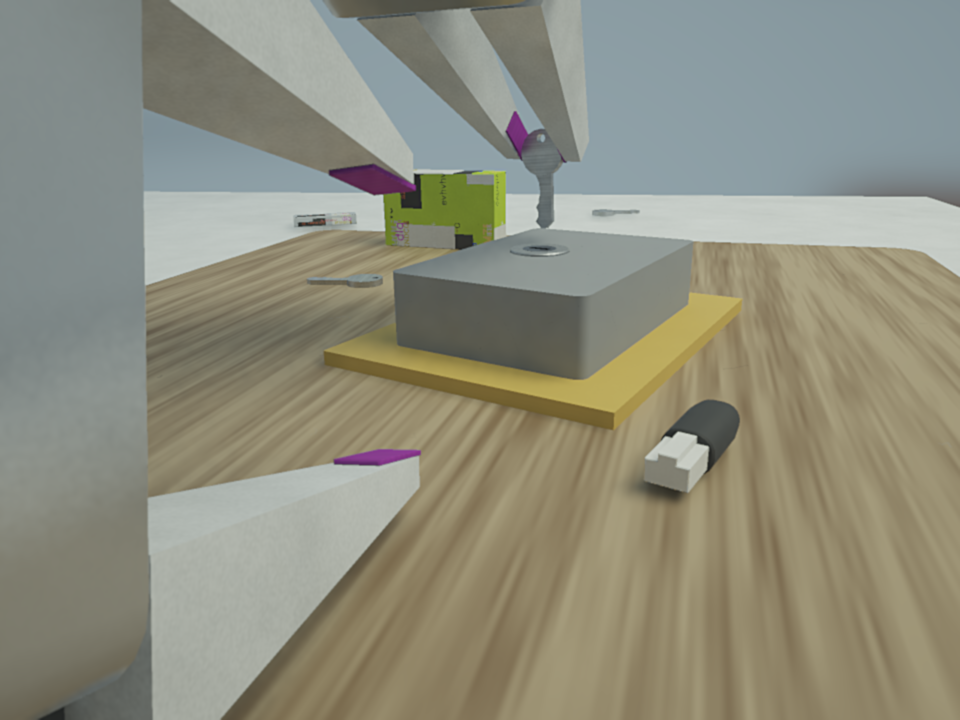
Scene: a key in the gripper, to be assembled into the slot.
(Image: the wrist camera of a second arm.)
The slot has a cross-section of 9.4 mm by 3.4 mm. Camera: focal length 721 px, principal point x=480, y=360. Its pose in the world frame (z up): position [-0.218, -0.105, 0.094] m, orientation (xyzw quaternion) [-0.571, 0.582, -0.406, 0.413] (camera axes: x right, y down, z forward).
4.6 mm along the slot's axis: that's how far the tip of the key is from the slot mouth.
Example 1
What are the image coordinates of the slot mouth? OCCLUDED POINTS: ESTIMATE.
x=539, y=248

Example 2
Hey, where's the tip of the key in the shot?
x=544, y=228

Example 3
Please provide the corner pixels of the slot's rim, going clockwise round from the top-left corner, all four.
x=527, y=248, x=531, y=246, x=551, y=248, x=547, y=250

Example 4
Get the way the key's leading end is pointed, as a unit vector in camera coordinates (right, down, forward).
[0.05, 0.97, 0.24]

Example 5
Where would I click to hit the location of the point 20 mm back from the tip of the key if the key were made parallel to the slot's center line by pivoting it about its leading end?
x=545, y=183

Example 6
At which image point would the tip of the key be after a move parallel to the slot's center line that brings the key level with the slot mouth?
x=544, y=237

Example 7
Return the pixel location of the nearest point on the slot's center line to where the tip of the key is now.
x=539, y=237

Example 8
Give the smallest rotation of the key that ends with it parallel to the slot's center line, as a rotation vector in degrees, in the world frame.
[2, -5, 0]

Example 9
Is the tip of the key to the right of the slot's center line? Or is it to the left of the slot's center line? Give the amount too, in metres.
0.0023 m right

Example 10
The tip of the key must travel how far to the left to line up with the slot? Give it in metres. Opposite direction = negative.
0.0023

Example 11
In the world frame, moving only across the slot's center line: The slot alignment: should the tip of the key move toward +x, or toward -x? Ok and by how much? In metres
0.0261 m -x

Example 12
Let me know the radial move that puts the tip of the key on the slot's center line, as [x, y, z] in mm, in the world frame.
[-26.1, 4.7, 0.0]

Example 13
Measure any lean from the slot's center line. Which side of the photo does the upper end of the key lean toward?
The left.

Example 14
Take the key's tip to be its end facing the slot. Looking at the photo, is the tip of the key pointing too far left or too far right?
It's pointing too far right.

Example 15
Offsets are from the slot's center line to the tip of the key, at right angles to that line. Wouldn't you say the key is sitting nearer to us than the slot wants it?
No

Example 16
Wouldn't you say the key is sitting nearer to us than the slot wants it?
No

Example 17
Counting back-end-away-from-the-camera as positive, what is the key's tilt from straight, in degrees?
5 degrees

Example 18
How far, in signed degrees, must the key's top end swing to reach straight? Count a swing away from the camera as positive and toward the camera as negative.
-5°

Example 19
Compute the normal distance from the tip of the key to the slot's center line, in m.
0.0265
